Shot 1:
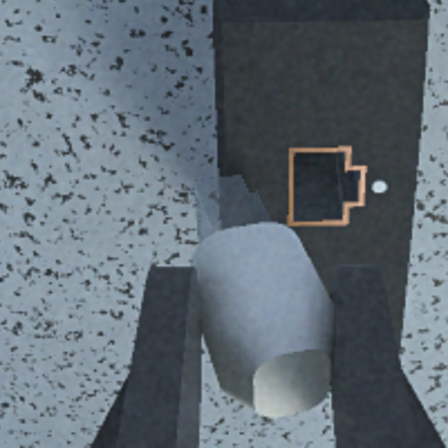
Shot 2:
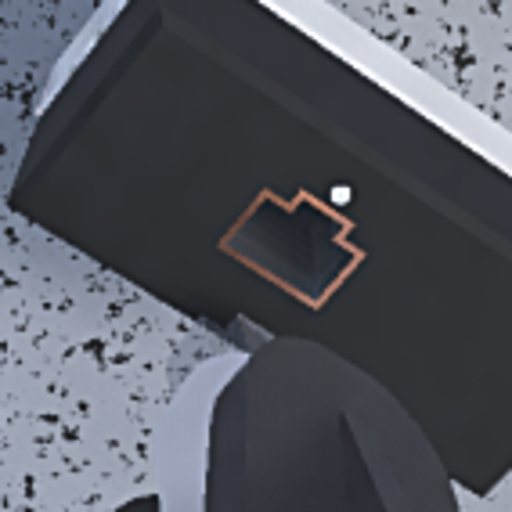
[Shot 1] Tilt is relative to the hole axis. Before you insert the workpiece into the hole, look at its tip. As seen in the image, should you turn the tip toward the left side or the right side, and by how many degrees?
The right side, 15 degrees
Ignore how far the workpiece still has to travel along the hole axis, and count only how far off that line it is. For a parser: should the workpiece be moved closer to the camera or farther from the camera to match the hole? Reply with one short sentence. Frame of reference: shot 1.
It should be moved closer to the camera.
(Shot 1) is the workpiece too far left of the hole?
yes
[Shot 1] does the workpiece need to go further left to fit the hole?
no
